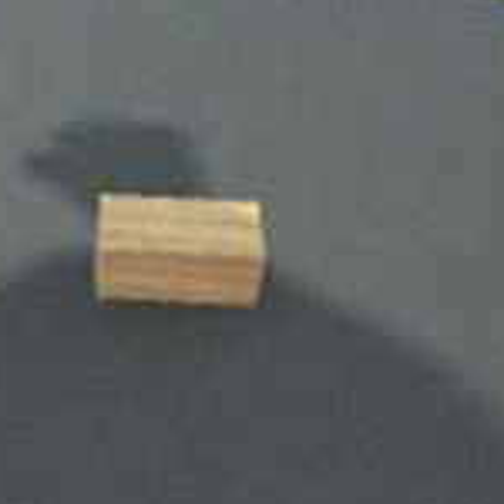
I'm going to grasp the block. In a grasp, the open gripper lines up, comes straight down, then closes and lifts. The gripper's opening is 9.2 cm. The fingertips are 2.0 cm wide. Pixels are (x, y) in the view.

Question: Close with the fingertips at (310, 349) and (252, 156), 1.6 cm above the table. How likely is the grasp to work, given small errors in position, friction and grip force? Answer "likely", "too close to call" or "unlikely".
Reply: too close to call
